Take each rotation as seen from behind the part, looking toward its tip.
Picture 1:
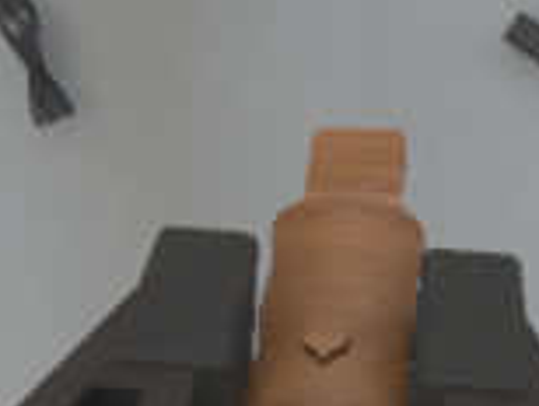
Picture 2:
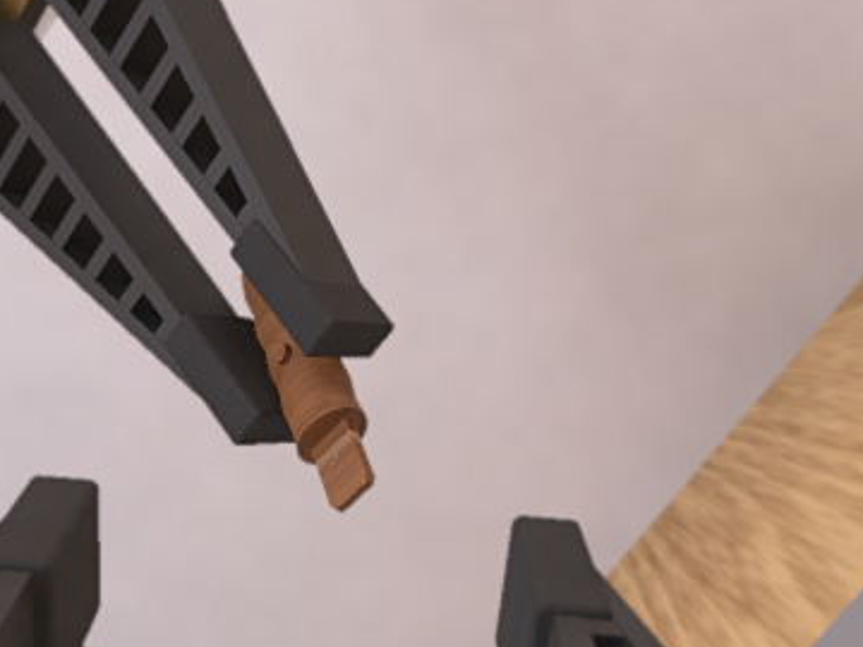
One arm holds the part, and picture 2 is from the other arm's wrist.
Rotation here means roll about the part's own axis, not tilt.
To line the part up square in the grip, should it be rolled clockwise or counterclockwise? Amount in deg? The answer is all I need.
clockwise, 5°
